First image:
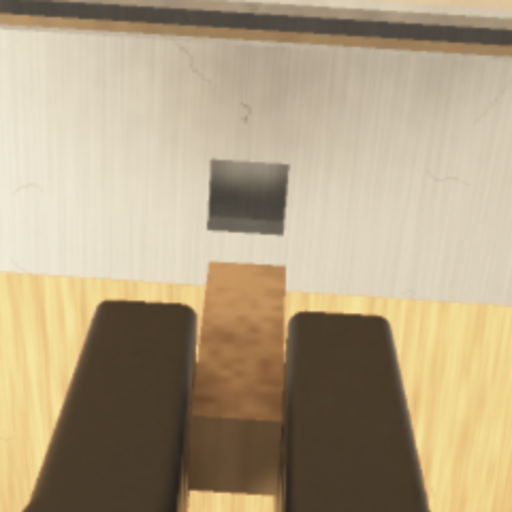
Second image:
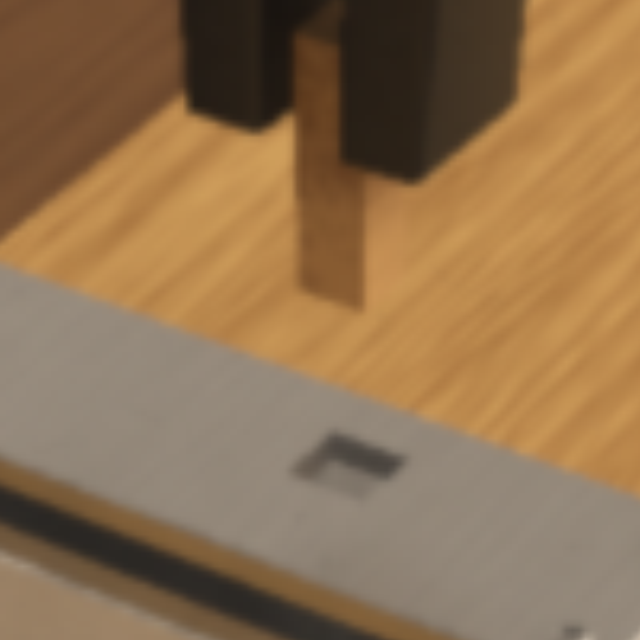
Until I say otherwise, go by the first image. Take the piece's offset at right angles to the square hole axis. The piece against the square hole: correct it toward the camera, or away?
toward the camera

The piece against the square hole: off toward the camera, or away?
away

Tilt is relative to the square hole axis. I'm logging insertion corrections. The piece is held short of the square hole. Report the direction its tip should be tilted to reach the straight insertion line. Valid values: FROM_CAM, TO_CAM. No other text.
TO_CAM

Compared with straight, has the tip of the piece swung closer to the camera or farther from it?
farther

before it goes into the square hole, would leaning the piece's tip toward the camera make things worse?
no
